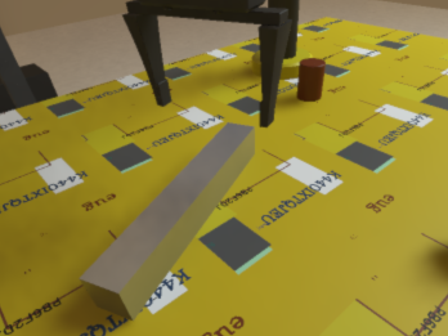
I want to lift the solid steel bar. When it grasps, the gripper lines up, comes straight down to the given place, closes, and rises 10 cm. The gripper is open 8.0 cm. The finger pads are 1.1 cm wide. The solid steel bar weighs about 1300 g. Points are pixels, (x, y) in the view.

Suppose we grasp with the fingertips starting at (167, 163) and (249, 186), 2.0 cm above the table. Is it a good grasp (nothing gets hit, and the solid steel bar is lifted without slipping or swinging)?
No.
